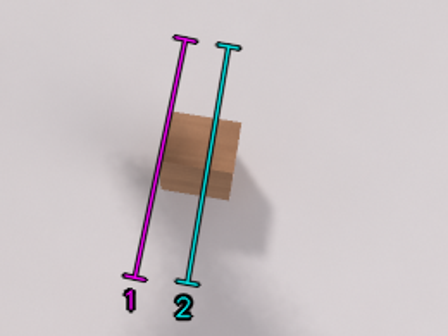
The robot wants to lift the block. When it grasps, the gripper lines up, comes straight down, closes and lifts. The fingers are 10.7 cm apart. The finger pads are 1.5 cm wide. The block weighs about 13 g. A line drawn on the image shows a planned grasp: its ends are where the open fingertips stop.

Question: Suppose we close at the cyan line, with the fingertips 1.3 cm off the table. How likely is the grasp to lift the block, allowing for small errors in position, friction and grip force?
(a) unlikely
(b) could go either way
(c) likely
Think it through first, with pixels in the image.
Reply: Open fingertips: (187, 282) and (228, 46)
Way in: clear.
The fingers overlap it by 1.9 cm from their tips.
Width at the pads: 2.1 cm
Once gripped, the pads press on it head-on.
Weight: about 13 g
Center of mass: (199, 157), 0.4 cm horizontally from the middle of where it's gripped
The pads can hold that.
Answer: c
